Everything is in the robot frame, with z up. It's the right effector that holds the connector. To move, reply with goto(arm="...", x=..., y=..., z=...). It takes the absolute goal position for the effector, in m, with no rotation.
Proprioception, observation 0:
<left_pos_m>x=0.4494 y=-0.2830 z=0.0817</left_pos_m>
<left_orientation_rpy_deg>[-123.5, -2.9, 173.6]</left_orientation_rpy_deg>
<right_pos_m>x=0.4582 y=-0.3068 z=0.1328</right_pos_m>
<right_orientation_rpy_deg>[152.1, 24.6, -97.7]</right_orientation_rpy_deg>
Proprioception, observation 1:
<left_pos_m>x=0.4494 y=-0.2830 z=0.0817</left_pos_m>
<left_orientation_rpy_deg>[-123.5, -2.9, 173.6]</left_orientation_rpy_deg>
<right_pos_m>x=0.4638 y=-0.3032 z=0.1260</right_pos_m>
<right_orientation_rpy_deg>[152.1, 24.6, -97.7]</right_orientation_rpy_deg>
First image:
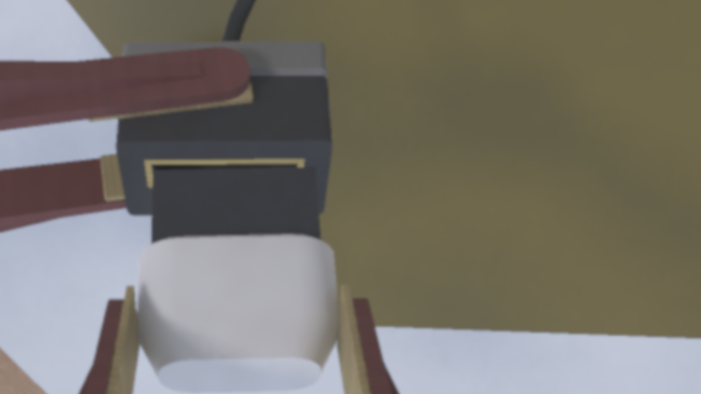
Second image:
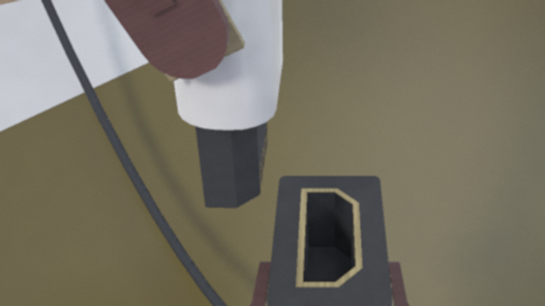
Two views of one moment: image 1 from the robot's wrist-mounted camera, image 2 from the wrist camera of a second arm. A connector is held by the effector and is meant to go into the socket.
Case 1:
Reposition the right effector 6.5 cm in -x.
goto(arm="right", x=0.3988, y=-0.3032, z=0.1260)
